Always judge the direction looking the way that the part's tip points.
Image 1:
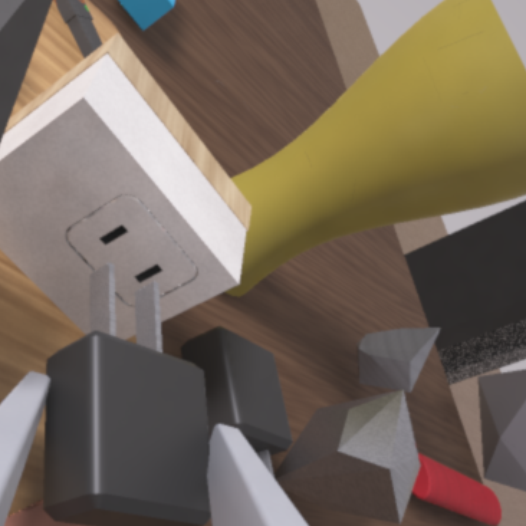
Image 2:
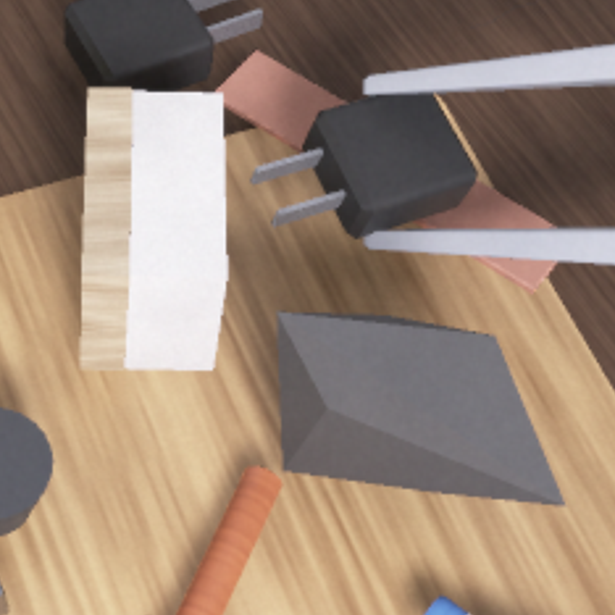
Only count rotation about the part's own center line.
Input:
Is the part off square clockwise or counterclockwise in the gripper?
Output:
clockwise

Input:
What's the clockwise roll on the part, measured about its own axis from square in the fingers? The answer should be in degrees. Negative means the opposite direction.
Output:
31
